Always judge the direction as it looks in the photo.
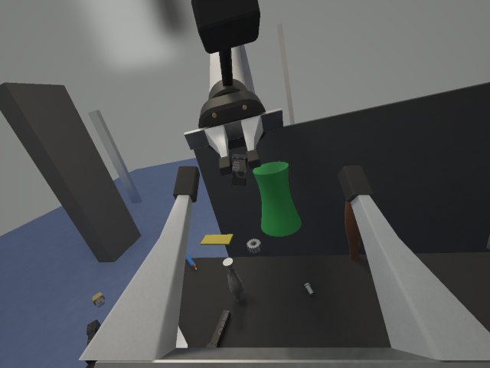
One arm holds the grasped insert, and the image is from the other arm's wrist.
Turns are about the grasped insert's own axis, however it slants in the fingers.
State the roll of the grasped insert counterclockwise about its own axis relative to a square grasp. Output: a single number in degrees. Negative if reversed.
-18
